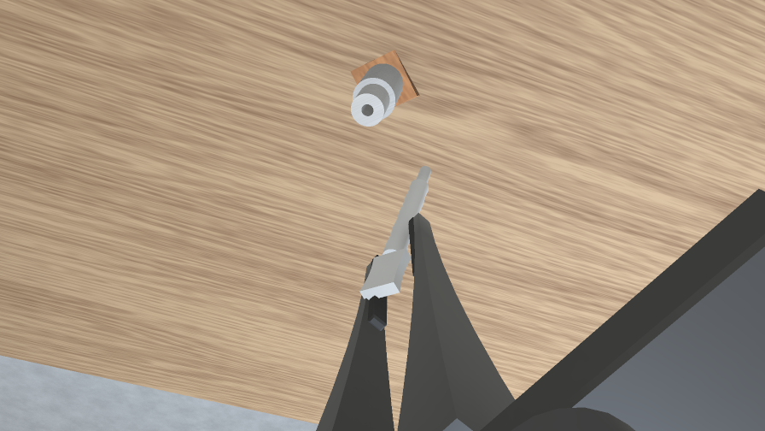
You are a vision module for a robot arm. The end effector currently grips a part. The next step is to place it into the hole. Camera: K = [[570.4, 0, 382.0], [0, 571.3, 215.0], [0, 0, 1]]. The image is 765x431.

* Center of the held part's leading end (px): (425, 170)
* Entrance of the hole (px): (367, 110)
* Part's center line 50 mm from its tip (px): (392, 259)
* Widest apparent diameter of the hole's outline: 12 px
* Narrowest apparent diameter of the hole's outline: 12 px
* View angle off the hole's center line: 20°
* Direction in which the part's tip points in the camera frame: [0.24, -0.53, 0.82]
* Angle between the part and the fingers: 19°
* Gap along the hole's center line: 5 mm
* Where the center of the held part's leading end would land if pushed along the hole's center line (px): (426, 165)
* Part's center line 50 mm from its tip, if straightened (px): (407, 247)
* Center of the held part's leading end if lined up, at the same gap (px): (364, 114)
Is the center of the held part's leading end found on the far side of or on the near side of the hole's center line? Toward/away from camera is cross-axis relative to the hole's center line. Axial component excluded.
Far side
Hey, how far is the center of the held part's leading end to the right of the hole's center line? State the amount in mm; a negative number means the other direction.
25
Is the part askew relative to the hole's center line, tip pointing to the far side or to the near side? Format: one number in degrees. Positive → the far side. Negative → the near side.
-6
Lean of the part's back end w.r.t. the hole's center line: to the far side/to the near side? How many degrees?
Far side, 6°
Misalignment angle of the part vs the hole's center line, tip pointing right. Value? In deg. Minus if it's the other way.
3
